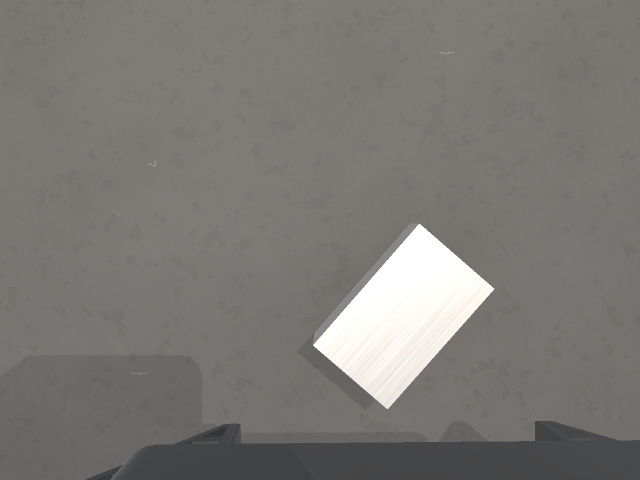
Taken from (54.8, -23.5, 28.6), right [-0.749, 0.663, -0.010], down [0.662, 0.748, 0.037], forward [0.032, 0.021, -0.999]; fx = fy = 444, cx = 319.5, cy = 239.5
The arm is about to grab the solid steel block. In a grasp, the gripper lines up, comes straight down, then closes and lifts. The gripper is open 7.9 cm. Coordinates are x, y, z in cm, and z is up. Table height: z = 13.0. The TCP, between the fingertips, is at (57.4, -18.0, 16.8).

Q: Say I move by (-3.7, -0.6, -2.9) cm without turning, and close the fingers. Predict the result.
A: A finger hits the solid steel block on the way in.
